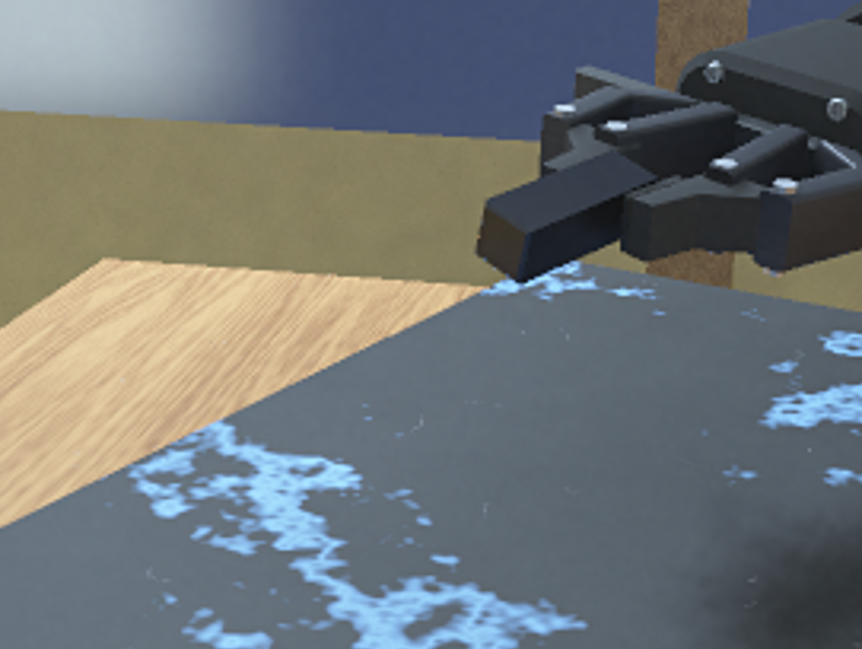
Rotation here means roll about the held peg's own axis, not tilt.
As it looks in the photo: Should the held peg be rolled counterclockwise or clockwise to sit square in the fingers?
counterclockwise
